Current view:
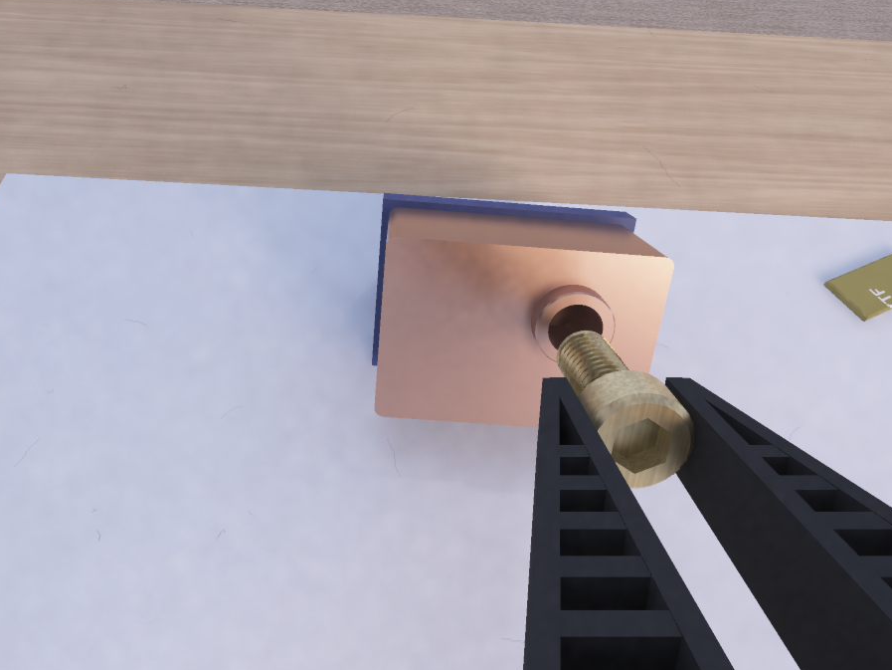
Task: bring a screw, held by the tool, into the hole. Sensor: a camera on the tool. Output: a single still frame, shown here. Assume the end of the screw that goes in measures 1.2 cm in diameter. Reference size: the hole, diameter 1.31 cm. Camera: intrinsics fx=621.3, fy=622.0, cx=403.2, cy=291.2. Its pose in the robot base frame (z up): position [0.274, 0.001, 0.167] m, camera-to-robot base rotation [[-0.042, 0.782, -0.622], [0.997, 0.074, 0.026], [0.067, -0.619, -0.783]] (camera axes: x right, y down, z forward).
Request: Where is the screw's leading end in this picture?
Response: [582, 354]

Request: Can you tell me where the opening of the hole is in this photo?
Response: [575, 330]

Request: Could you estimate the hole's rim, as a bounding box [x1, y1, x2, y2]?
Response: [548, 304, 603, 354]

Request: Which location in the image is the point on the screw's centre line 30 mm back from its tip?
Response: [629, 428]

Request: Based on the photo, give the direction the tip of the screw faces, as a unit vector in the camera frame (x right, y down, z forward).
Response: [0.00, -0.34, 0.94]

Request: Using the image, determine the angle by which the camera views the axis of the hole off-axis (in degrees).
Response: 28 degrees

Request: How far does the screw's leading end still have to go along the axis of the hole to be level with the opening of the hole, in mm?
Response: 13 mm

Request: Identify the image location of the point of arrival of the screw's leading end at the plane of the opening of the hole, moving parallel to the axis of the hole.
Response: [568, 330]

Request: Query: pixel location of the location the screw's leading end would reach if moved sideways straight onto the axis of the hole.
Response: [591, 353]

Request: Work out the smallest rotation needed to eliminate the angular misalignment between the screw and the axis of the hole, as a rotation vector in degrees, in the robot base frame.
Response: [0, 0, 0]

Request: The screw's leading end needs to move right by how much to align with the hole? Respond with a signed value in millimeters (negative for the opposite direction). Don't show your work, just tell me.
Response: 2

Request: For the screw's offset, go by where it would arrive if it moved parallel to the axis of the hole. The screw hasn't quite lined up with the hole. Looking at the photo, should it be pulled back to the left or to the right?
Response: It should be pulled back to the right.

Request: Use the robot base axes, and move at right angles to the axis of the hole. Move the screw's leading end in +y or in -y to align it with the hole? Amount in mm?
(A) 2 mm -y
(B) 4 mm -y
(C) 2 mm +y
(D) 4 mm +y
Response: C

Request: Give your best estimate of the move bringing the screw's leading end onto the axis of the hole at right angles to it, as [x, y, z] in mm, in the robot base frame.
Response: [-0.2, 1.7, 0.3]
